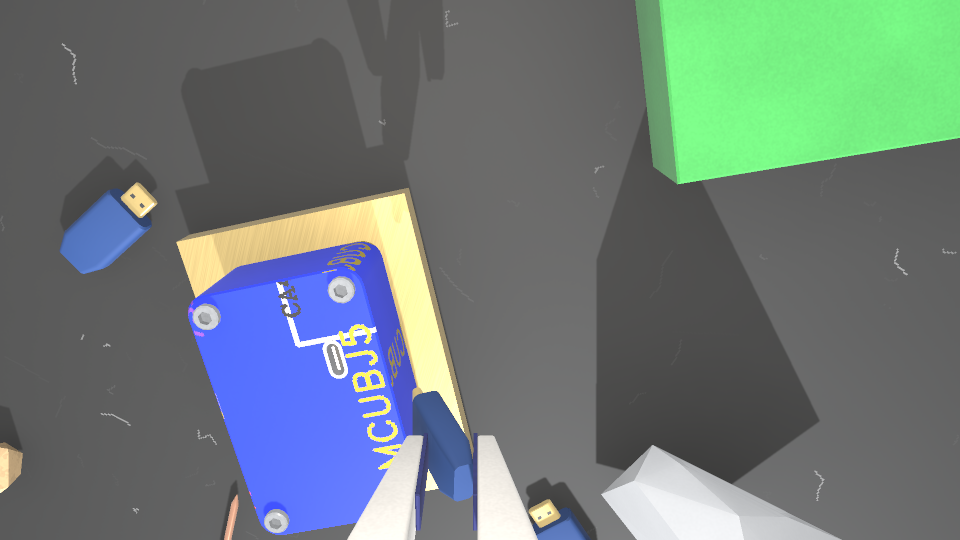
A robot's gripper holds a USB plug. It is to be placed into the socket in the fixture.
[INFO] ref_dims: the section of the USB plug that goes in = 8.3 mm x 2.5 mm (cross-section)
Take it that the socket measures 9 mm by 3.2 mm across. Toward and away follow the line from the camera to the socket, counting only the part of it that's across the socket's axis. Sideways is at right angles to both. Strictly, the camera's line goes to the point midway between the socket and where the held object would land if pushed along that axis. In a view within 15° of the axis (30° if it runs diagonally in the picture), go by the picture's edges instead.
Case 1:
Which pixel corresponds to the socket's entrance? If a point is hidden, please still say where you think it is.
(335, 359)
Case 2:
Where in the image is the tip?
(416, 400)
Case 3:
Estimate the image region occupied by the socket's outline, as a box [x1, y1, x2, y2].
[326, 343, 344, 375]
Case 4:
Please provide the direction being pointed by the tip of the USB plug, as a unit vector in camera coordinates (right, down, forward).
[-0.39, -0.42, 0.82]
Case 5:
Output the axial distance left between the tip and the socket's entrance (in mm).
2.8
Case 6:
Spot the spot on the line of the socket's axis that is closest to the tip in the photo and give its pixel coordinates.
(332, 363)
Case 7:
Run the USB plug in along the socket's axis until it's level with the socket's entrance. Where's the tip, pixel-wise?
(417, 395)
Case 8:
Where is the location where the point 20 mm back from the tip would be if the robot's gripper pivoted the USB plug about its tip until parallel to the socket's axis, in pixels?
(406, 439)
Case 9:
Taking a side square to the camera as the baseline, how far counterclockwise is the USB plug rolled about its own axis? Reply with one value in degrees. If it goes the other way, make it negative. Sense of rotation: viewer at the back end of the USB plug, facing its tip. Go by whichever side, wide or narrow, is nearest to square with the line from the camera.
-24
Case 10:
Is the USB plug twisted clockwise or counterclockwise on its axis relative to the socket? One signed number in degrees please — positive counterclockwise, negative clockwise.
-13
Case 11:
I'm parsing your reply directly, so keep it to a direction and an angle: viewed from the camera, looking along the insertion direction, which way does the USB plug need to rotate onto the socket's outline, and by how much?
counterclockwise 13°
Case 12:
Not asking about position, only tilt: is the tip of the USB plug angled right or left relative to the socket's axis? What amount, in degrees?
27 degrees left
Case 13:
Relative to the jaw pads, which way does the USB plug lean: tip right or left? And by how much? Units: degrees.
23 degrees left
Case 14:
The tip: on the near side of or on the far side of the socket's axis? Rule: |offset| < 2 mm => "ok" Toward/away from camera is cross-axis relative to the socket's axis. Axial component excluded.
ok
